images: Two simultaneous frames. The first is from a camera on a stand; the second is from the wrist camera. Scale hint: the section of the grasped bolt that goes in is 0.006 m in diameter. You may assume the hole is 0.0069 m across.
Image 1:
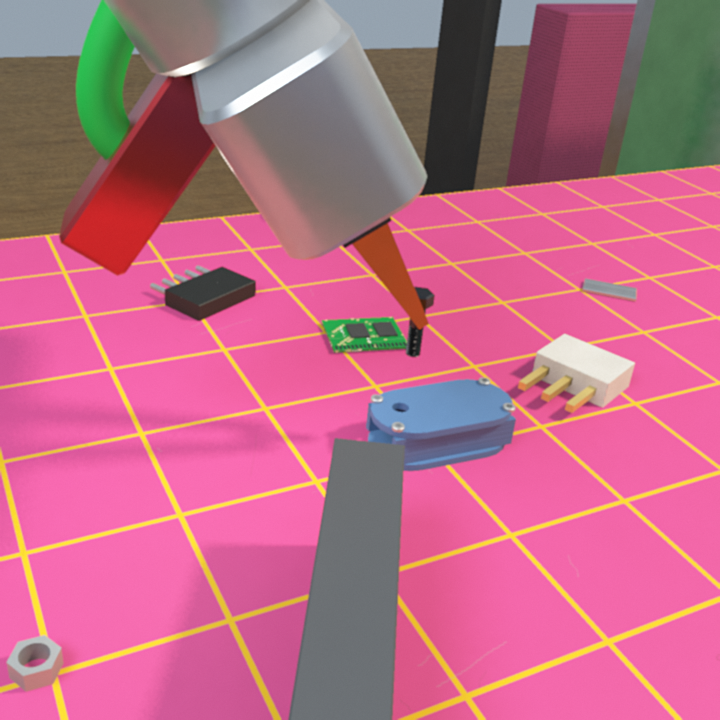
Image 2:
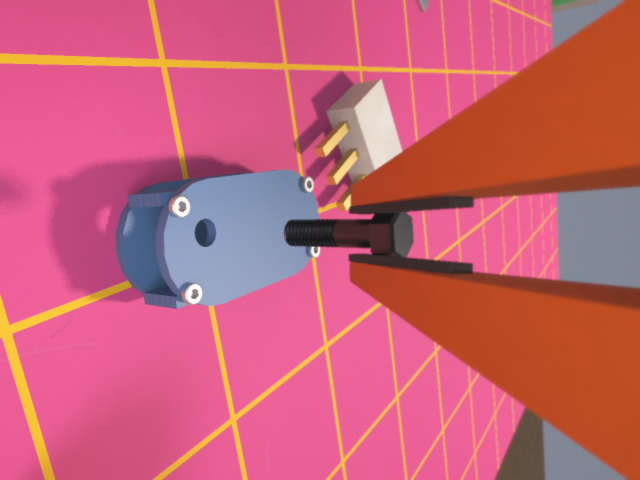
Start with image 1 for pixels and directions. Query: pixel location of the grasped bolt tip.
(412, 354)

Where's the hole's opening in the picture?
(400, 407)

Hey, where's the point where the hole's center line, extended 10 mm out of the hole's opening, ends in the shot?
(403, 386)

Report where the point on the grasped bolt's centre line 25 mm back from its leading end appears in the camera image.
(420, 295)

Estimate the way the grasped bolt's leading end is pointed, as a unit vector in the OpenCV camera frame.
[-0.07, 0.86, 0.51]

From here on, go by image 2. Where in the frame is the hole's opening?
(205, 232)

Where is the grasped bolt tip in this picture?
(291, 232)

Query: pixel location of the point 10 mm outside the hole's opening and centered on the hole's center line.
(235, 233)

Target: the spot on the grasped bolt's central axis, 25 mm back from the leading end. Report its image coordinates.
(396, 233)

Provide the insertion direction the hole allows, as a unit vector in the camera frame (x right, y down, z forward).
[-0.82, -0.02, 0.57]

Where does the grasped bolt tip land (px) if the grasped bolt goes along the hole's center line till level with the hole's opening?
(213, 231)

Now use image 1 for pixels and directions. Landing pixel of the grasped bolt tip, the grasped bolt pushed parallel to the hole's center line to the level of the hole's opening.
(406, 406)

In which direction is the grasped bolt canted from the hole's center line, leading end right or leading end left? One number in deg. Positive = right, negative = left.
0

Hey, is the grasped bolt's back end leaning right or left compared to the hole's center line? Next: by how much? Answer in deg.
0°

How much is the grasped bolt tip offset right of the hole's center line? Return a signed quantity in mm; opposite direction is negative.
2.2

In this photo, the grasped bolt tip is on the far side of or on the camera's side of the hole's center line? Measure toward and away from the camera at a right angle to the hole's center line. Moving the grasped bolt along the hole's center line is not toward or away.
Far side

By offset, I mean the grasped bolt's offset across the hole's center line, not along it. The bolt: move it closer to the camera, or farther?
Closer
